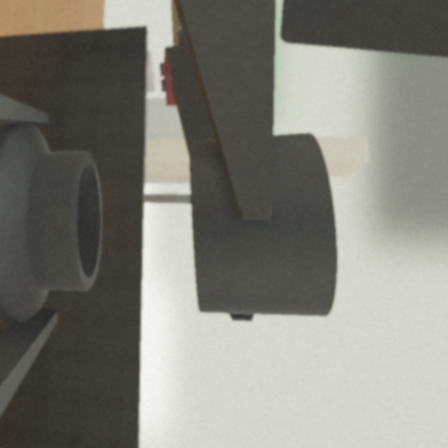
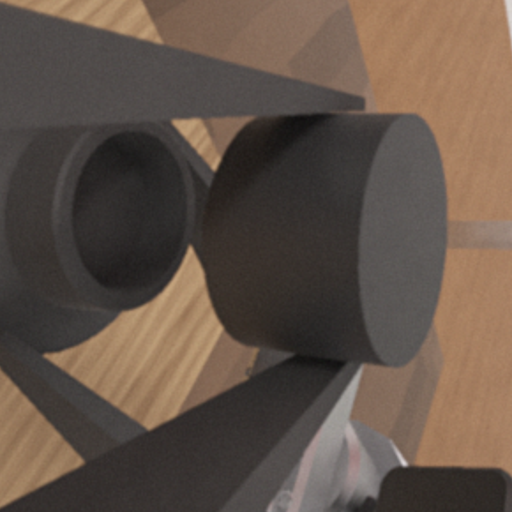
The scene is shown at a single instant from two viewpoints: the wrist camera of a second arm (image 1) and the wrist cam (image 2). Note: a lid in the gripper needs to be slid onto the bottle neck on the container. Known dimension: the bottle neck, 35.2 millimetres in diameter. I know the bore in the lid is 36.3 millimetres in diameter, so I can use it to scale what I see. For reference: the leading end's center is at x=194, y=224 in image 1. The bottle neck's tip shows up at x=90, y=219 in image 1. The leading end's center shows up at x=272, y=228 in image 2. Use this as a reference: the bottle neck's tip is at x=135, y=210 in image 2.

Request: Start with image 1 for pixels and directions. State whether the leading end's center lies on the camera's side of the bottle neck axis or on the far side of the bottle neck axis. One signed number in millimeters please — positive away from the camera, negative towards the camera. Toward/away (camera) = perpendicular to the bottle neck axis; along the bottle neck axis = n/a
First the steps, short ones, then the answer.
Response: Image 1: leading end at x=194, y=224, bottle neck at x=90, y=219
Image 2: leading end at x=272, y=228, bottle neck at x=135, y=210
Let g be the gap along the axis, d the offset away from image 1's camera, and s the offset downward in image 1
s ≈ 1.0 mm
In image 1 it looks 24.2 mm out along the axis: 0.98 g + 0.2 d = 24.2
In image 2 it looks 2.7 mm across the axis (down is positive): -0.71 d - 0.7 s = 2.7
Solving: g = 25.7 mm, d = -4.8 mm
Answer: -4.8
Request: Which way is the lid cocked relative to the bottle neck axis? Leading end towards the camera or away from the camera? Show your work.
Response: If it were straight, the lid would be seen about 90° from end-on
It's seen about 88° from end-on
Its tail end leans 90 - 88 = 2° towards the camera, so its leading end points away from the camera
Answer: Away
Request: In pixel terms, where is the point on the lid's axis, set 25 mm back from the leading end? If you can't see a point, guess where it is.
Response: x=313, y=222
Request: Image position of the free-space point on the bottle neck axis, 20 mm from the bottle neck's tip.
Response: x=170, y=220
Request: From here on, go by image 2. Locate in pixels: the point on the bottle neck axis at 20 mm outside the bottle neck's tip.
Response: x=230, y=211
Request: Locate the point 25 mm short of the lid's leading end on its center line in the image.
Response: x=410, y=237
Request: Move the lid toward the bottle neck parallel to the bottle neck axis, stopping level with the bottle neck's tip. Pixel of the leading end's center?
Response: x=150, y=226
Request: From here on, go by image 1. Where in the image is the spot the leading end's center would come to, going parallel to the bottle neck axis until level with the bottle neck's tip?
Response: x=86, y=223
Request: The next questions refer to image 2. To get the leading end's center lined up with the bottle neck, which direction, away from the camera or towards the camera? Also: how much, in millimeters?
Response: Towards, 4.1 mm
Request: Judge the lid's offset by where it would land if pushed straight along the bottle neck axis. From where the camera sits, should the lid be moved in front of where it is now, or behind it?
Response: in front
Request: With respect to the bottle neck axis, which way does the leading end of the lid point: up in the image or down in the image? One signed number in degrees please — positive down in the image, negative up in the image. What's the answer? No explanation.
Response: -2
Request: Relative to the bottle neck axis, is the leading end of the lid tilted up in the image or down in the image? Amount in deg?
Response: Up, 2°
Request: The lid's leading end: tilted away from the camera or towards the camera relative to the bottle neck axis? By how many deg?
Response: 0°
